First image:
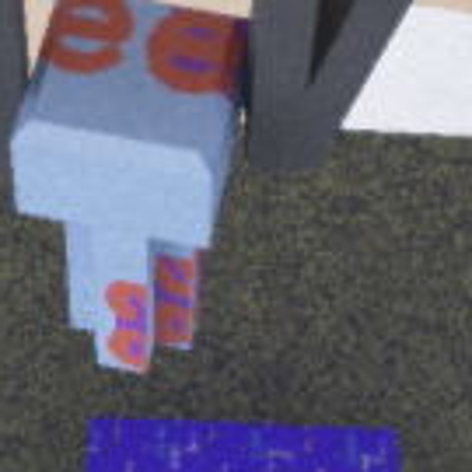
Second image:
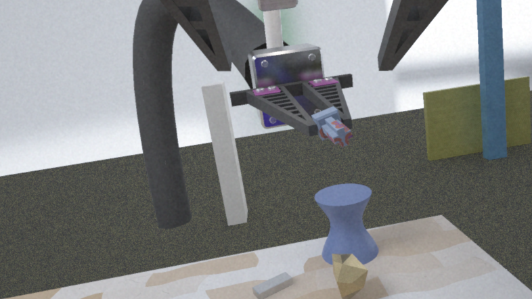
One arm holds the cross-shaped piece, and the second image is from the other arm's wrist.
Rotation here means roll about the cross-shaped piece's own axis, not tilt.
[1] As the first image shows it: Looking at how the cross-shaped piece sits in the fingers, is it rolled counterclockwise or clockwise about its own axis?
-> clockwise
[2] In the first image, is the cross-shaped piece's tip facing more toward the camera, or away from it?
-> away
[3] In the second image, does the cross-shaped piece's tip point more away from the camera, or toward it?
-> toward
